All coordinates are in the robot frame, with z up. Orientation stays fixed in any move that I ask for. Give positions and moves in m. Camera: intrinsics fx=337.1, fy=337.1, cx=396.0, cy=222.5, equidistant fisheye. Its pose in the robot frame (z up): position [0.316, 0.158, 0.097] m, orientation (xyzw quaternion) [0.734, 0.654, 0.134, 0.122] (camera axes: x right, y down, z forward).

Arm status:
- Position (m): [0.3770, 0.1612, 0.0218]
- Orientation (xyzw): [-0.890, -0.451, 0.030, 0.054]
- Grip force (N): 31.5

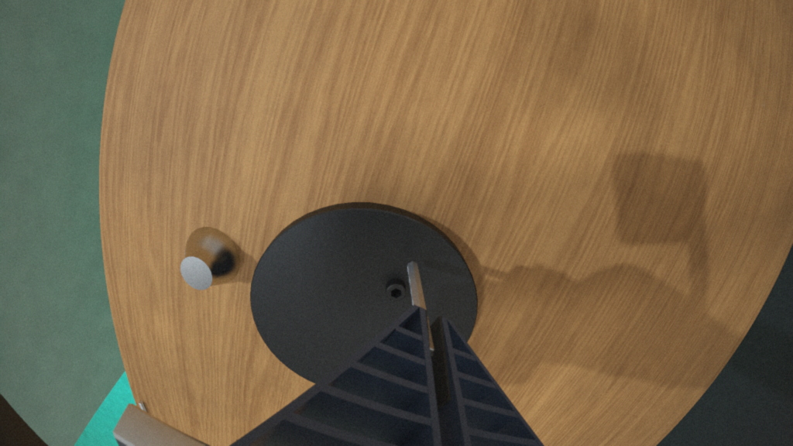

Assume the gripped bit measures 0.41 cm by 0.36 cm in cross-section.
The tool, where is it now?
[0.3770, 0.1612, 0.0218]
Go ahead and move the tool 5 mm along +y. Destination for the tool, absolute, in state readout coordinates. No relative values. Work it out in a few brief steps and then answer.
Now at [0.3770, 0.1612, 0.0218]
Move by [0.0000, 0.0050, 0.0000]
x: 0.3770 + 0.0000 = 0.3770
y: 0.1612 + 0.0050 = 0.1662
z: 0.0218 + 0.0000 = 0.0218
Final answer: [0.3770, 0.1662, 0.0218]
